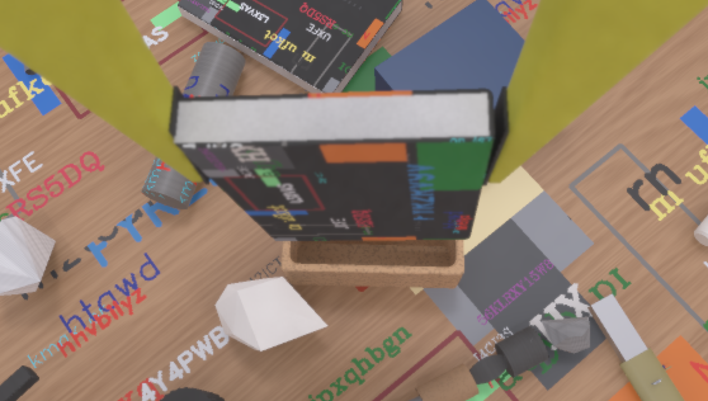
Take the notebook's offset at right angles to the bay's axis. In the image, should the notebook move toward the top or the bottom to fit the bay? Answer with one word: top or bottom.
top

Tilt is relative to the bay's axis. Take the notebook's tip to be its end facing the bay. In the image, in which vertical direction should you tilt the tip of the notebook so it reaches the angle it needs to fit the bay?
Down

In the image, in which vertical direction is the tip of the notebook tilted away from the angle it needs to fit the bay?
Up

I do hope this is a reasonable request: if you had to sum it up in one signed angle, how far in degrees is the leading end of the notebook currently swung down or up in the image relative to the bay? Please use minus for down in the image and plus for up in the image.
+2.9°

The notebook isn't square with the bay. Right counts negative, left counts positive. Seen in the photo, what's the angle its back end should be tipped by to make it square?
-4.1°

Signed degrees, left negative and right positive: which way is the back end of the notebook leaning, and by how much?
-4.1°
